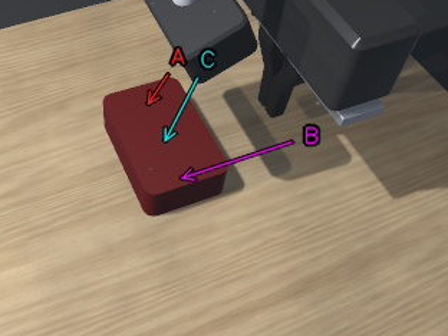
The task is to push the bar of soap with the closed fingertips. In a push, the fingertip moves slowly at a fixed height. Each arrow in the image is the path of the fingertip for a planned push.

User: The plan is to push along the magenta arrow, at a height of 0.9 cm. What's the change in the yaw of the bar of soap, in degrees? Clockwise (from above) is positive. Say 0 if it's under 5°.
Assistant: 26
